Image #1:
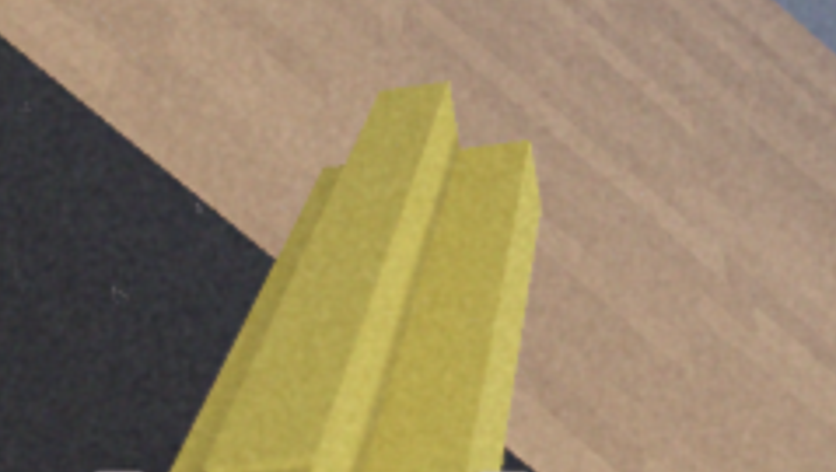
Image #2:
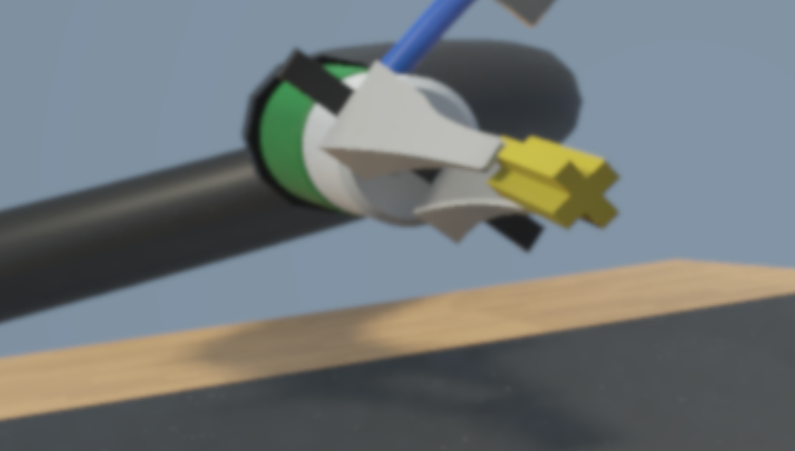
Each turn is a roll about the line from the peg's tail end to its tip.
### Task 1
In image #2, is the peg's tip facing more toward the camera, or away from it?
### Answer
toward
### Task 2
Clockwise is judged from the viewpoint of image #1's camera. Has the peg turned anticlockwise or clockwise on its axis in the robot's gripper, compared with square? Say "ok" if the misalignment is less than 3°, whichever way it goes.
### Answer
anticlockwise
